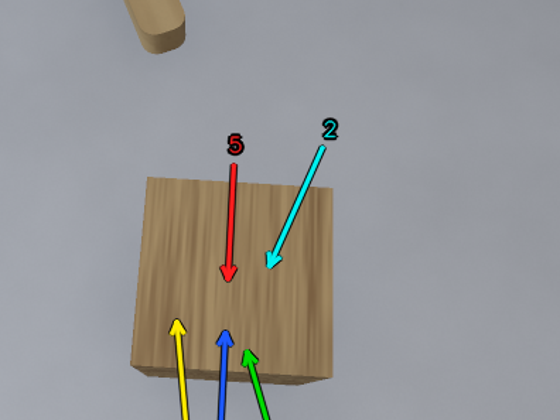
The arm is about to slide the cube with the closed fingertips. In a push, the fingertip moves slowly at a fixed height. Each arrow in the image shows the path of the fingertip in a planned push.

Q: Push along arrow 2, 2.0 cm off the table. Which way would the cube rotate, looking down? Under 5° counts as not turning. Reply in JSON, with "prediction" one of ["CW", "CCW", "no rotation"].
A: {"prediction": "CW"}
